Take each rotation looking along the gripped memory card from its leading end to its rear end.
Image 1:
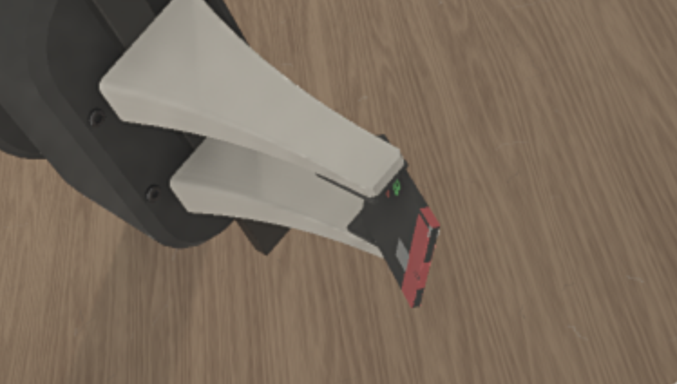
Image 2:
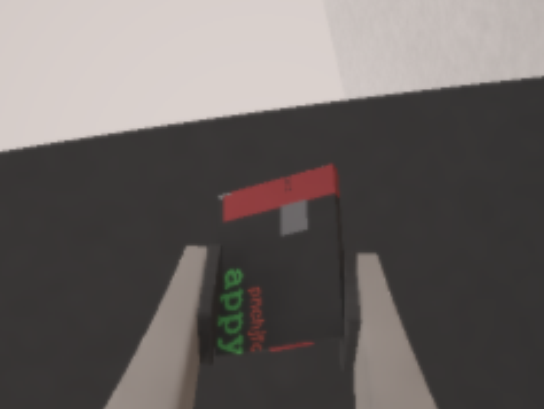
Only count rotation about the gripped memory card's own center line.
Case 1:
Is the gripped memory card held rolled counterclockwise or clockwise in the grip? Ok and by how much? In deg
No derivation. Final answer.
Clockwise, 28 degrees
